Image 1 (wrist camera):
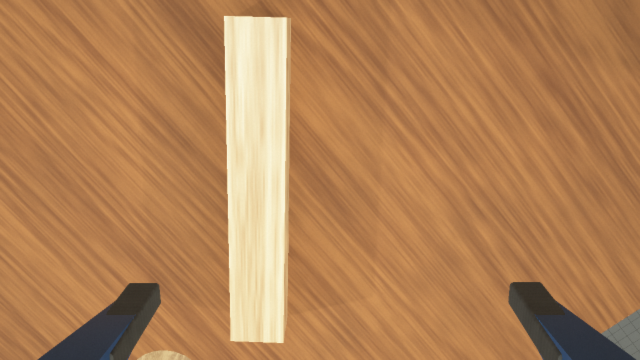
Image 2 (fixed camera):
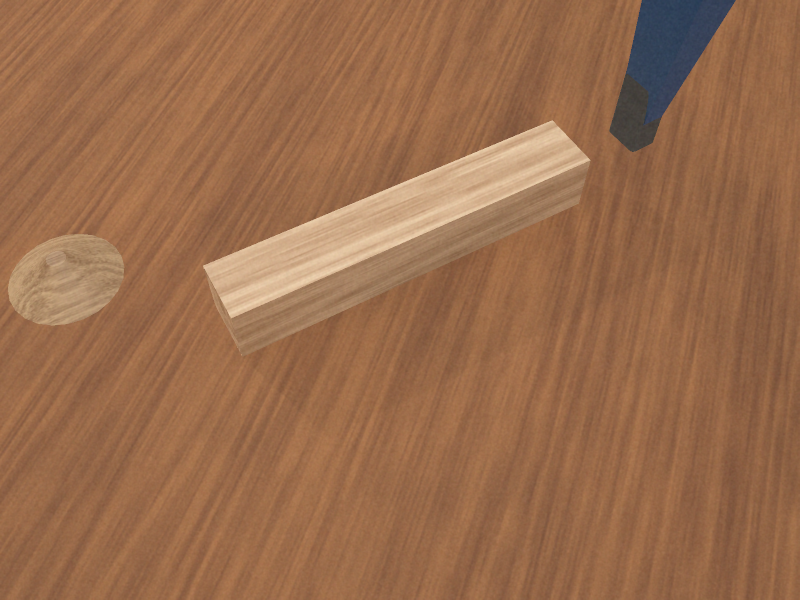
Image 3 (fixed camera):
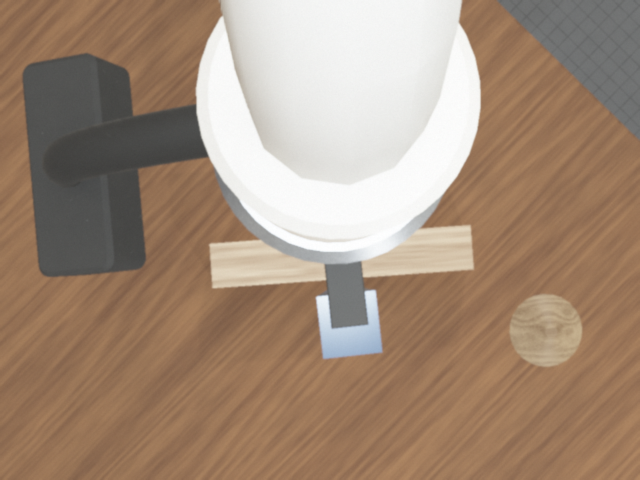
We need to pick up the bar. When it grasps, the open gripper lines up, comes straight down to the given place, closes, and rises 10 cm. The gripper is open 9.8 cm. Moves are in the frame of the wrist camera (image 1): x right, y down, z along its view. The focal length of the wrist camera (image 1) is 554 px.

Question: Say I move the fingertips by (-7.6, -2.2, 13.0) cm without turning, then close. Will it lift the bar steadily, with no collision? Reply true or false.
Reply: false

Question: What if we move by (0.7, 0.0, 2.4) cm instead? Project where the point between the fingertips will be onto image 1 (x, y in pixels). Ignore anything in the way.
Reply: (352, 277)

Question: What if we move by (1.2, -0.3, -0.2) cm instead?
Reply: (378, 284)

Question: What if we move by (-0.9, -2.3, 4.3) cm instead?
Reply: (306, 205)
